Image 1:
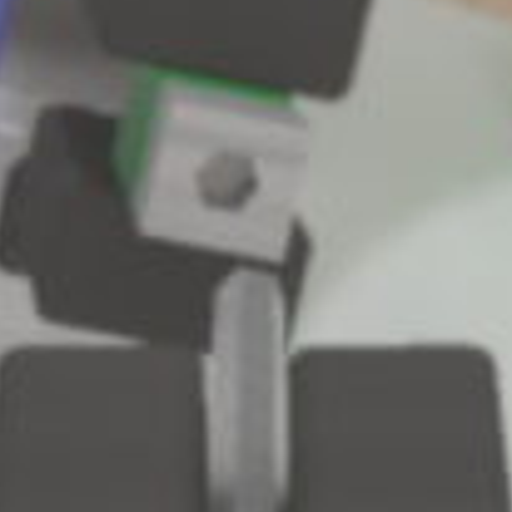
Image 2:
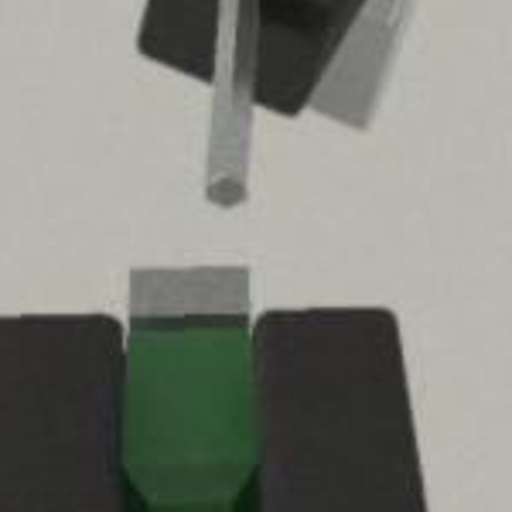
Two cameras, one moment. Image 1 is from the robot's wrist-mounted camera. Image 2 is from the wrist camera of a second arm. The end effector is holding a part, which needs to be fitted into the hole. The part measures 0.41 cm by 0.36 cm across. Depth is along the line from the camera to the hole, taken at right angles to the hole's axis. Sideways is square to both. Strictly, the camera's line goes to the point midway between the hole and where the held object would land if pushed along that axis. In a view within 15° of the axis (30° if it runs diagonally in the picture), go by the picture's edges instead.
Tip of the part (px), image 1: [249, 298]
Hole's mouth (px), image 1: [227, 181]
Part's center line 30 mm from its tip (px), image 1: [247, 487]
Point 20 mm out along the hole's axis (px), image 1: [268, 260]
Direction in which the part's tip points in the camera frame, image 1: [0.01, -0.11, 0.99]
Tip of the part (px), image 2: [225, 193]
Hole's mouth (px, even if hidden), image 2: [190, 318]
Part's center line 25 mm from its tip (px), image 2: [238, 23]
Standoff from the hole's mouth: 17.4 mm
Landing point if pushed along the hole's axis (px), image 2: [230, 317]
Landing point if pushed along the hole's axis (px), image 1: [216, 226]
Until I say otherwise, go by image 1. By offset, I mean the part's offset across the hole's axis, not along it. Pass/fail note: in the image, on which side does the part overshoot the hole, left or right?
Left
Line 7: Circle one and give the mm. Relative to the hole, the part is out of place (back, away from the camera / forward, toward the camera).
Back, away from the camera, 2.4 mm
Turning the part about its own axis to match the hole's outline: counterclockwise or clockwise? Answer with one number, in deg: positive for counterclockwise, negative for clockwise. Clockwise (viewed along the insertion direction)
1
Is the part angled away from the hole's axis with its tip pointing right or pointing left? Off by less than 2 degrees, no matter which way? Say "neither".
Right
